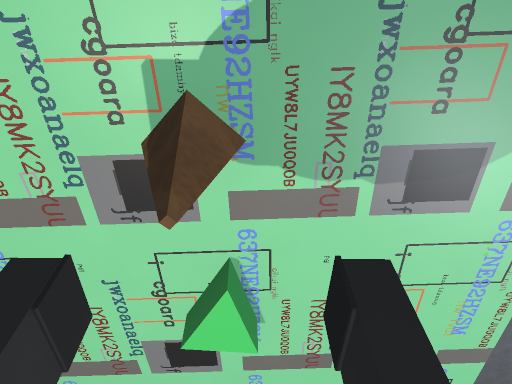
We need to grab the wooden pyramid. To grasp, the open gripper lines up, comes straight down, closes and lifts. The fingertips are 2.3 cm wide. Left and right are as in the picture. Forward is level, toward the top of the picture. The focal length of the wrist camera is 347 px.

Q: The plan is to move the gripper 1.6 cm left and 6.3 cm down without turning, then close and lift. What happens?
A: It's held firmly, and lifts cleanly.

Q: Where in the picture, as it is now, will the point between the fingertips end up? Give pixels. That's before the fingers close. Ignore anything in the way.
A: (182, 167)

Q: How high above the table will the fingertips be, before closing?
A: 3.5 cm
